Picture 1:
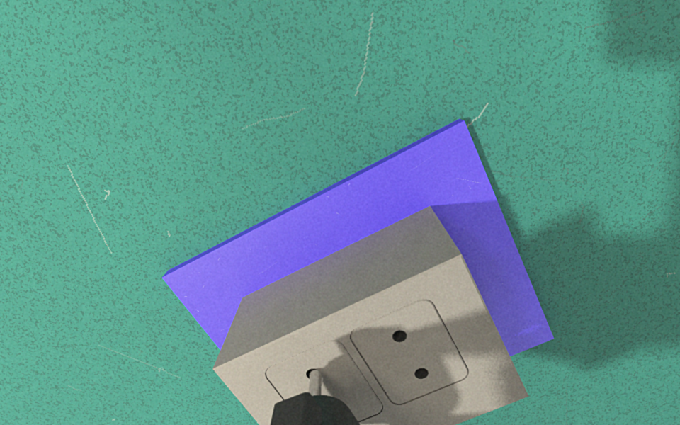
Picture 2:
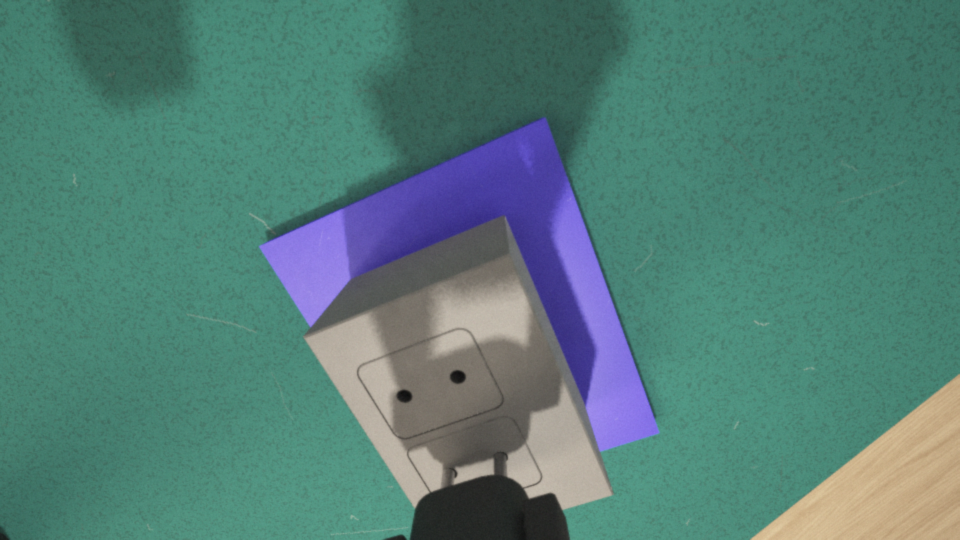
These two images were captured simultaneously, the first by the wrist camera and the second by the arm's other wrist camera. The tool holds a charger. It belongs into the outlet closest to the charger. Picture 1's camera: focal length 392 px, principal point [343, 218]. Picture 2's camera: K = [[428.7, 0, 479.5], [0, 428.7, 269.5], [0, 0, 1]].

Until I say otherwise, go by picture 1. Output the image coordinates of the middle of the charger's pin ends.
[327, 391]
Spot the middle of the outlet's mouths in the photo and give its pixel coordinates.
[325, 391]
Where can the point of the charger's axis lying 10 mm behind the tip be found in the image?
[327, 413]
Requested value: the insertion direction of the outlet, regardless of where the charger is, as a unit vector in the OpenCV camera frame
[-0.01, -0.36, 0.93]
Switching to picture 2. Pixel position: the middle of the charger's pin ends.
[474, 464]
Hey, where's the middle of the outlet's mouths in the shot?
[475, 465]
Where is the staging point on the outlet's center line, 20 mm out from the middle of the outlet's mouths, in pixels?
[473, 517]
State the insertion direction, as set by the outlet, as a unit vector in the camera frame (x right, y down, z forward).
[0.02, -0.35, 0.94]
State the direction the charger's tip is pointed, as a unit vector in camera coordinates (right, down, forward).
[0.01, -0.33, 0.94]
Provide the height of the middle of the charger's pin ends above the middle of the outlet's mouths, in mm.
0.3 mm
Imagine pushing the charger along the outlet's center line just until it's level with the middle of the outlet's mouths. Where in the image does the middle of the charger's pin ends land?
[474, 463]
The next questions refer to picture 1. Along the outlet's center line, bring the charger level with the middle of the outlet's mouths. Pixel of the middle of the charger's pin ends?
[327, 390]
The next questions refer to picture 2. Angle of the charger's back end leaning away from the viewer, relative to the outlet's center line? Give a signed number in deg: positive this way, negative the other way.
-1
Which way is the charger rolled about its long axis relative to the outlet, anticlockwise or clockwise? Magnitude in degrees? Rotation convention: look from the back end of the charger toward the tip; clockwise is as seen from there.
Clockwise, 1°
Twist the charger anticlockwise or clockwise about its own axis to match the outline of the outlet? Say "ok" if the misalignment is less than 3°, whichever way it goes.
ok
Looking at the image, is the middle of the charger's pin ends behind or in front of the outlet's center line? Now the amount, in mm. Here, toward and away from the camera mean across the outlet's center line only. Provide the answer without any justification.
In front, 0.9 mm
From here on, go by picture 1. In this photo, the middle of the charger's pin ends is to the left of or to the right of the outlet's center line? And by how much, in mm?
Right, 0.8 mm
